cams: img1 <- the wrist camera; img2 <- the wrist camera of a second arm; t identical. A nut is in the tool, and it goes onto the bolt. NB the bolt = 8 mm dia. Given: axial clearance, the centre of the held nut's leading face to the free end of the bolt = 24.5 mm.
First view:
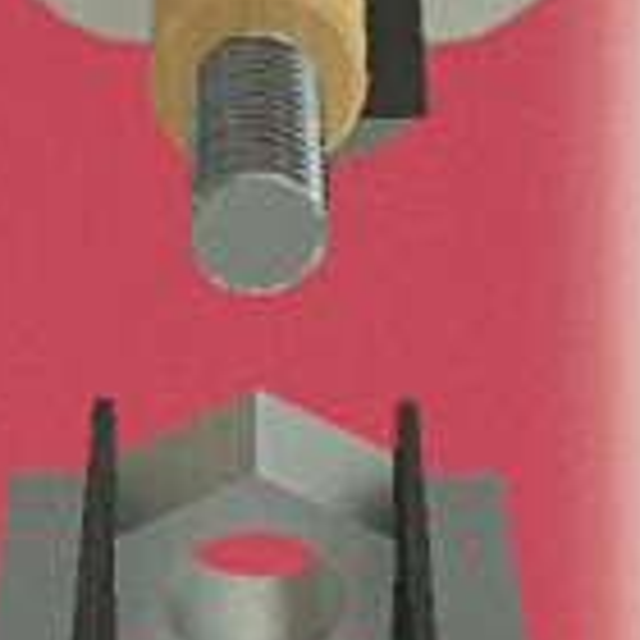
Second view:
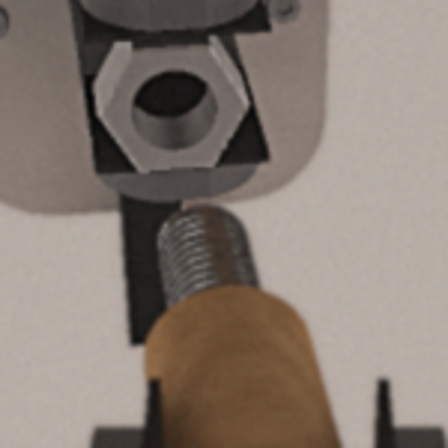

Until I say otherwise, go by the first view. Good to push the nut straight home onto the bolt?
Yes. It's lined up and straight, so slide it straight on.
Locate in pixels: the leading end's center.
(254, 510)
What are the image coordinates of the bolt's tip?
(256, 235)
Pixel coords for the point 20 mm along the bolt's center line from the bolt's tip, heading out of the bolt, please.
(254, 453)
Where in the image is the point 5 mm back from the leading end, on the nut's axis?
(254, 577)
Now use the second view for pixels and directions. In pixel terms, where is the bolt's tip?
(203, 242)
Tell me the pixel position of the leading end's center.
(174, 110)
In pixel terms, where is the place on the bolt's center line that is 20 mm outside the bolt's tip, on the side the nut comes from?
(179, 132)
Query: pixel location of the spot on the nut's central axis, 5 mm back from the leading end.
(169, 87)
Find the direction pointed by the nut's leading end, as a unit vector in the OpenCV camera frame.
[0.14, 0.66, -0.74]
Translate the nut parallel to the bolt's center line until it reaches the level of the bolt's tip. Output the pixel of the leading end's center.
(202, 242)
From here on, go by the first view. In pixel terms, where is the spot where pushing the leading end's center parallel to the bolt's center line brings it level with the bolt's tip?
(257, 235)
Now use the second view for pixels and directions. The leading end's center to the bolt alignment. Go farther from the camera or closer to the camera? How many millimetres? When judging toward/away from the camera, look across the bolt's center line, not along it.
0.0 mm
